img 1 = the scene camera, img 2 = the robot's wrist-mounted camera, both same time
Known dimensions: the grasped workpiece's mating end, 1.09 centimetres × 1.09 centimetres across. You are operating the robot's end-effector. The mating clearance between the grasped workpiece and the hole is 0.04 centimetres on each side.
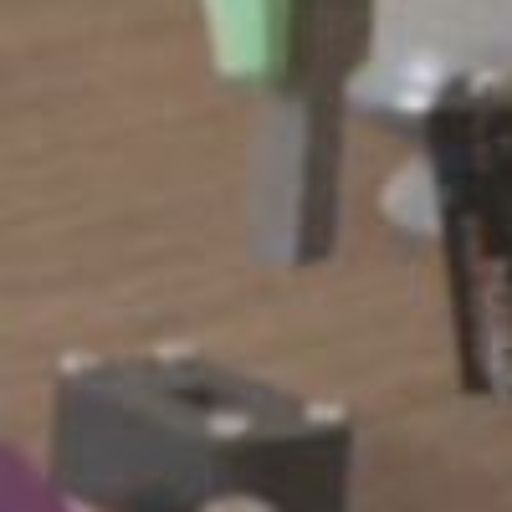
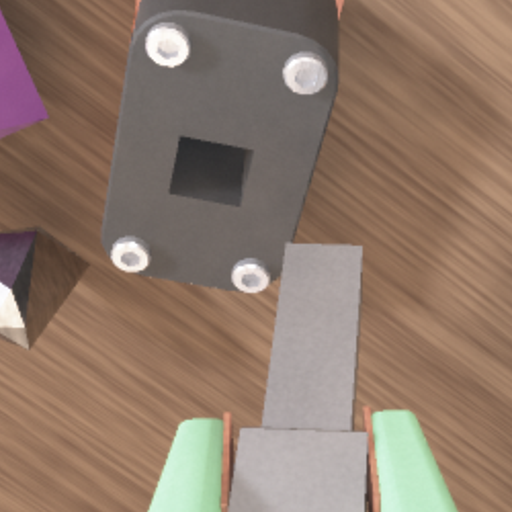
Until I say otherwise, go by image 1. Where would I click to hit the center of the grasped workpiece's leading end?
(288, 255)
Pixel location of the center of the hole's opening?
(206, 397)
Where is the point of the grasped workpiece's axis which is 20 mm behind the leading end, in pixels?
(297, 141)
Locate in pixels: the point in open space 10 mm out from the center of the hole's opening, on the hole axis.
(210, 339)
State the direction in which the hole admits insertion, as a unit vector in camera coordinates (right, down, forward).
[-0.10, 0.97, 0.22]
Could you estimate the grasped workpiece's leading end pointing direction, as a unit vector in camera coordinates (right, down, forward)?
[-0.10, 0.95, 0.29]
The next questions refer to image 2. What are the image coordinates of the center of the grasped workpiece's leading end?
(324, 272)
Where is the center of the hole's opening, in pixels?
(210, 172)
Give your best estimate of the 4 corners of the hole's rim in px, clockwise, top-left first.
(179, 135), (254, 150), (240, 207), (168, 193)
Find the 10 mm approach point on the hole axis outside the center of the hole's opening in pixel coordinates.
(206, 212)
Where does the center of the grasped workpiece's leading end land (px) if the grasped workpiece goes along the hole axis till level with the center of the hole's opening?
(324, 178)
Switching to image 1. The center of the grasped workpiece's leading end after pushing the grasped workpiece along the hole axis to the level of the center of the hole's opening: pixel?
(277, 382)
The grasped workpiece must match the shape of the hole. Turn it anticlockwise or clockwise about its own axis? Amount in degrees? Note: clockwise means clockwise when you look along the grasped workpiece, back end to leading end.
14° clockwise
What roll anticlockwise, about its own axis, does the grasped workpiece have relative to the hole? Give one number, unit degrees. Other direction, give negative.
14
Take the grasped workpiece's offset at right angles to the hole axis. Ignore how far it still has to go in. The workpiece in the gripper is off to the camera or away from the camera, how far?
Away from the camera, 13.7 mm.
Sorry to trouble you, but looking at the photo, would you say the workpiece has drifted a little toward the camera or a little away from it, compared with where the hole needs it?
away
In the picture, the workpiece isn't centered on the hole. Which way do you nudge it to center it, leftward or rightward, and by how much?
Leftward, 11.8 mm
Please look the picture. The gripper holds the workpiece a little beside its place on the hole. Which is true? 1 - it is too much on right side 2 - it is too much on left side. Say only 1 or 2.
1
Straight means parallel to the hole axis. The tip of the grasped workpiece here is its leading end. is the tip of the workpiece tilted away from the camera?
yes
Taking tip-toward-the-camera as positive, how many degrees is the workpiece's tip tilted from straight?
-4 degrees
